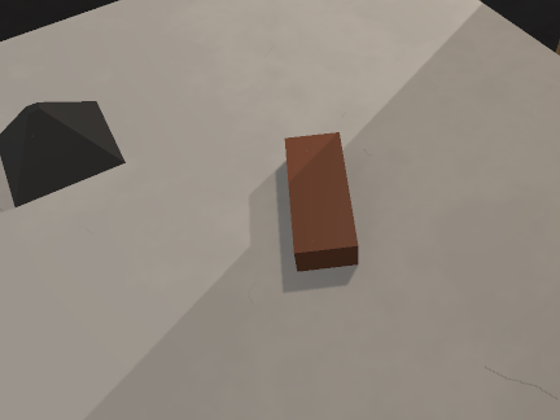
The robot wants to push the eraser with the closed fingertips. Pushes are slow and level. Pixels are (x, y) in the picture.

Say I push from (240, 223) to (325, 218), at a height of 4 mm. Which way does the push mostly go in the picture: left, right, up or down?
right

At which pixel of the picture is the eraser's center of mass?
(319, 197)

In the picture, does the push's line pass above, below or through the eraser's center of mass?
Below it

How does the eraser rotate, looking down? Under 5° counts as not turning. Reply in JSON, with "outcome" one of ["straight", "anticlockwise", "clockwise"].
{"outcome": "anticlockwise"}
